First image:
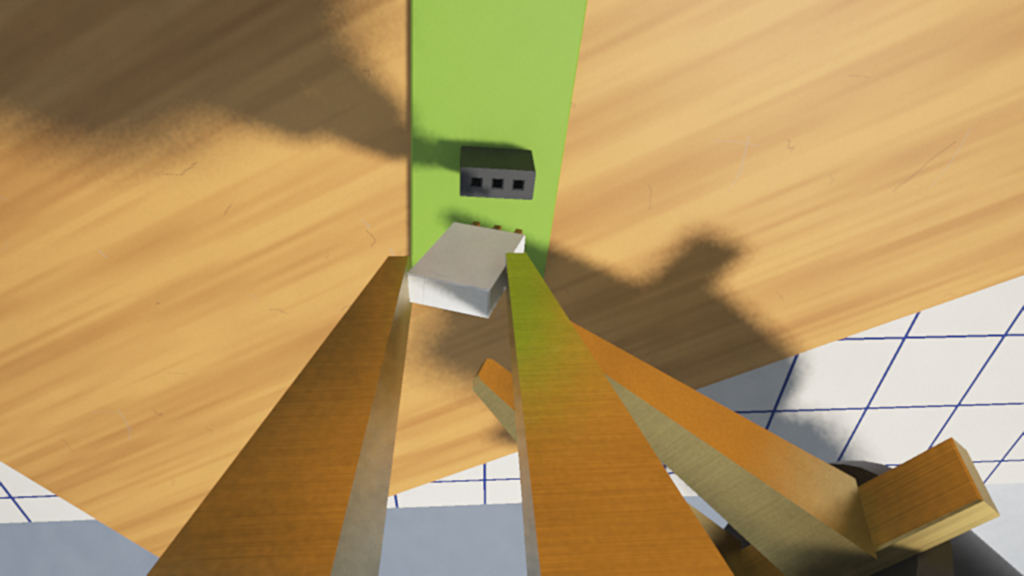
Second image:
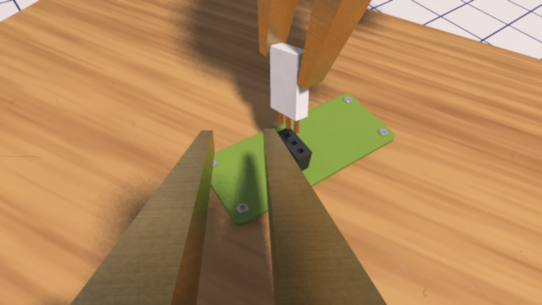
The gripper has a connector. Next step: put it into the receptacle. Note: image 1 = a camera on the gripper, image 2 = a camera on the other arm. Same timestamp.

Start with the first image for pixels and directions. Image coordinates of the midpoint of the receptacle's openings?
[497, 184]
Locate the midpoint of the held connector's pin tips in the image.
[498, 228]
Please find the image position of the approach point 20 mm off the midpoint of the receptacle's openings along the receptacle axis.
[501, 229]
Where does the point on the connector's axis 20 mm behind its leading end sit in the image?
[470, 265]
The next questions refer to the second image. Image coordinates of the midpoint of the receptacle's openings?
[293, 142]
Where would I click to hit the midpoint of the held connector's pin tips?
[288, 128]
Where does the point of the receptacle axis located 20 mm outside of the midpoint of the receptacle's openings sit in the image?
[299, 111]
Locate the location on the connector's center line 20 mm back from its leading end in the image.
[289, 82]
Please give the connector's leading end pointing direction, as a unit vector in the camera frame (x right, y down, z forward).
[0.02, 0.86, 0.51]
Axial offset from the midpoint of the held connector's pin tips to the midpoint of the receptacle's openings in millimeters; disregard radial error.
12.4 mm
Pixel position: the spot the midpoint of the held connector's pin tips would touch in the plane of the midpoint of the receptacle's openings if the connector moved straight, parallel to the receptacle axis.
[285, 146]
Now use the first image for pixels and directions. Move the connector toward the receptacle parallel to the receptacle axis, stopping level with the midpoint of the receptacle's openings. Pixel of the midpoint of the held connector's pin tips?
[495, 200]
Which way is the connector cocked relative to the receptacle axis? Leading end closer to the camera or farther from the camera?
farther
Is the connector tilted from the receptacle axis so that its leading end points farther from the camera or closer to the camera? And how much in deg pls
11.0 deg farther
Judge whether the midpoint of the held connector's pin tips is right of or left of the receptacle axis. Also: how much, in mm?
0.7 mm left
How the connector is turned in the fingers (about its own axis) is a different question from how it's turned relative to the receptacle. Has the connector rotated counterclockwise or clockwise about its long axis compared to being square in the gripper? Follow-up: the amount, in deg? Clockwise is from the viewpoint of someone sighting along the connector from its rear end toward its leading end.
4.8 deg clockwise
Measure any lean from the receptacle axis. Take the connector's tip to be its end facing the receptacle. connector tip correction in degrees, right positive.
-18.1
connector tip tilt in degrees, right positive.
18.1
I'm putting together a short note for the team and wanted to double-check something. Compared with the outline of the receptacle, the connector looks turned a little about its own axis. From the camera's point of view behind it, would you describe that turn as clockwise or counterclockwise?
Counterclockwise
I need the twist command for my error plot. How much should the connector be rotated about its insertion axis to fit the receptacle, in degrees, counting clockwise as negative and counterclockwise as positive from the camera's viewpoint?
-2.2°
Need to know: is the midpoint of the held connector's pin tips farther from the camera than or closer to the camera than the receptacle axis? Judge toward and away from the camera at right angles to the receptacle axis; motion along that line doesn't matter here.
farther
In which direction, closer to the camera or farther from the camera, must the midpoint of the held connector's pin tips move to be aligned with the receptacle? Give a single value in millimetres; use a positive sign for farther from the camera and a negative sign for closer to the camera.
-4.6
